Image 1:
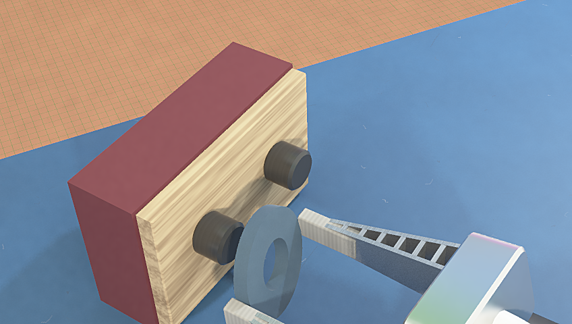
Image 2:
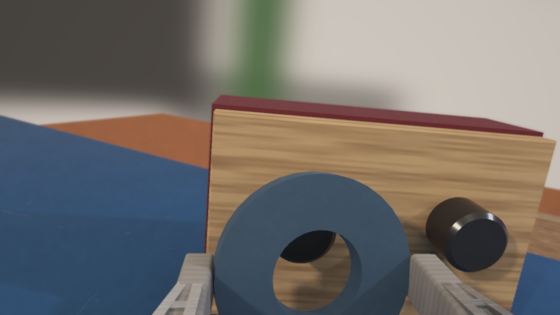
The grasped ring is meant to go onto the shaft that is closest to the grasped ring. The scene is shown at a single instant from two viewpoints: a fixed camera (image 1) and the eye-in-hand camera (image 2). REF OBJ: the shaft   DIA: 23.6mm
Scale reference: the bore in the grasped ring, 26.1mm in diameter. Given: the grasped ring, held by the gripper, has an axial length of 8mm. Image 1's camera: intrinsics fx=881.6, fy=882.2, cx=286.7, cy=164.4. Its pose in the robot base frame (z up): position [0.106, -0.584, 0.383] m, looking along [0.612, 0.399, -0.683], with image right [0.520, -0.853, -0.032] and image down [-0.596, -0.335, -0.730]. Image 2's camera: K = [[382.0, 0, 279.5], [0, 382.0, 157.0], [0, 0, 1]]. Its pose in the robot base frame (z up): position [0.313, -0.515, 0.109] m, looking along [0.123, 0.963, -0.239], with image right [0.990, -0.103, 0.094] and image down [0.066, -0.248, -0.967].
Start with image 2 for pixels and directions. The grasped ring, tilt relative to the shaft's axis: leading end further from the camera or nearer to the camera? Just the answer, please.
further

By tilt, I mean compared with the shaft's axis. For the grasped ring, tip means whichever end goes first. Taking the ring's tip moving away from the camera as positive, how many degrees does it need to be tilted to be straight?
-7.9°

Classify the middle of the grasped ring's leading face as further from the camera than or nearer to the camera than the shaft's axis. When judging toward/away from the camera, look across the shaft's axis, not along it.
further

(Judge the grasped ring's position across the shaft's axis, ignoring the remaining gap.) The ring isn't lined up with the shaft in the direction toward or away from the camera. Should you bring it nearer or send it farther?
Nearer

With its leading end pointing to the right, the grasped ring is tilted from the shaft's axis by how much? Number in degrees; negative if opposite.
-12.8

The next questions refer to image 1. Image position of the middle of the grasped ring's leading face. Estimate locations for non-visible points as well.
(262, 261)

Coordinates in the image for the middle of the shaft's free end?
(233, 245)

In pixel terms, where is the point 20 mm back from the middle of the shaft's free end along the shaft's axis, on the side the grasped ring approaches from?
(266, 261)

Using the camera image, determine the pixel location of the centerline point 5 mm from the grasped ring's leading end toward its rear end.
(271, 263)

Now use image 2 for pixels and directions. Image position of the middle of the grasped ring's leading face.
(310, 267)

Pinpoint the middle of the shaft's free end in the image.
(303, 234)

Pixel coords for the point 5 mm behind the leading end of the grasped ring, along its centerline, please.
(315, 273)

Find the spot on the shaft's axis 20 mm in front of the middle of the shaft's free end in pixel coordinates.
(311, 265)

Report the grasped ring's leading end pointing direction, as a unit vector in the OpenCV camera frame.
[-0.24, -0.05, 0.97]

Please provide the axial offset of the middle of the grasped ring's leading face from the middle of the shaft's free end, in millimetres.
17 mm

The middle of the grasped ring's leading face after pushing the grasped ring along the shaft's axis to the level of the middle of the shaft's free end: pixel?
(302, 240)

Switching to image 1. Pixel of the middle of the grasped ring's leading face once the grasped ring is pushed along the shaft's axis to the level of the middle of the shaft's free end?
(234, 247)

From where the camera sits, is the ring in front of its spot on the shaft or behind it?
behind

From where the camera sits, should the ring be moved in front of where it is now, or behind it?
in front

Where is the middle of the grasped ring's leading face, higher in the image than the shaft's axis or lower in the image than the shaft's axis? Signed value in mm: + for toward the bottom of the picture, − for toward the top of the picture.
+1

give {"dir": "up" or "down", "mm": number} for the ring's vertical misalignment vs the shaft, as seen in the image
{"dir": "down", "mm": 1}
